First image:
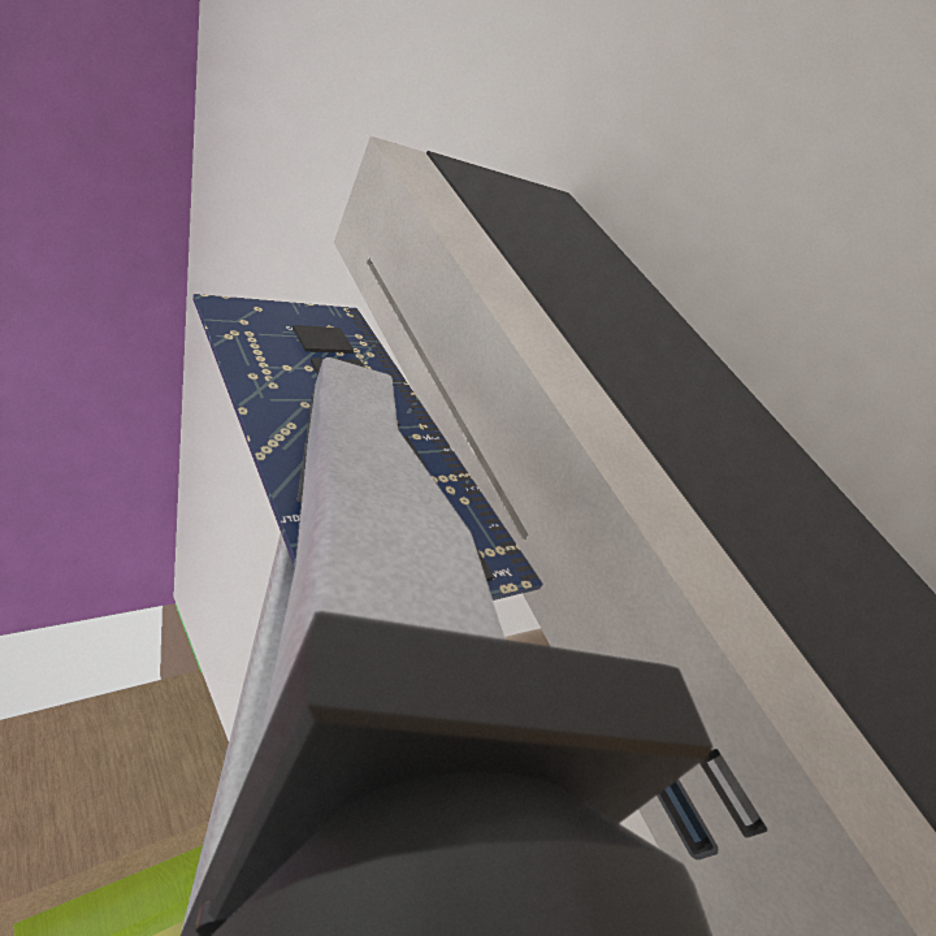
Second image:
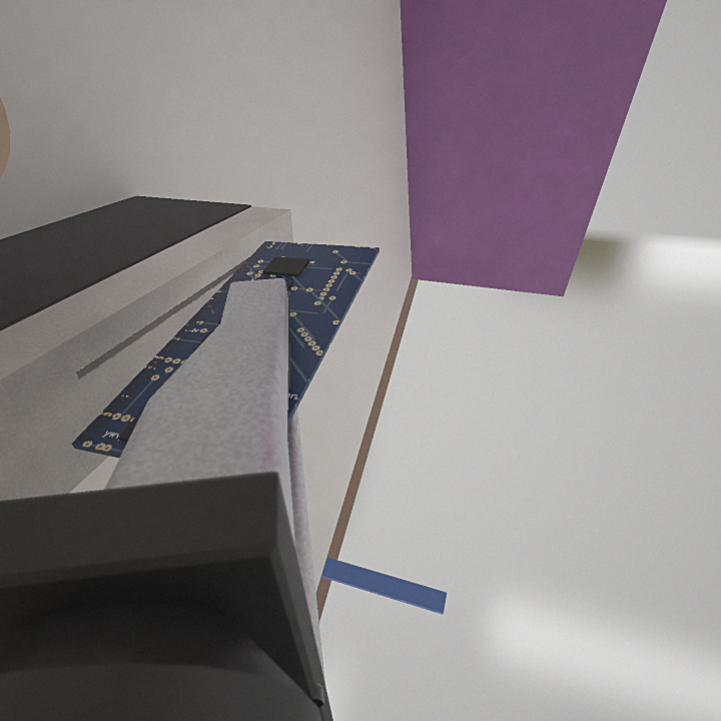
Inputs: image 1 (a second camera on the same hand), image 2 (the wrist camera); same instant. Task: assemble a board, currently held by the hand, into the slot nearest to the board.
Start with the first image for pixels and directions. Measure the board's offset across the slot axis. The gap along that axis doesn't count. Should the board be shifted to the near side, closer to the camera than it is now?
No

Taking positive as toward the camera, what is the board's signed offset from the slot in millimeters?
+10 mm

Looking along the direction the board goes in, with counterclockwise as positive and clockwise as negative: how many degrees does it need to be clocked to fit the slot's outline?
-8°

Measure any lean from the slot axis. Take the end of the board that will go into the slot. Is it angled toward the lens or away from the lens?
Toward the lens

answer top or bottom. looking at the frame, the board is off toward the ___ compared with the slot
bottom
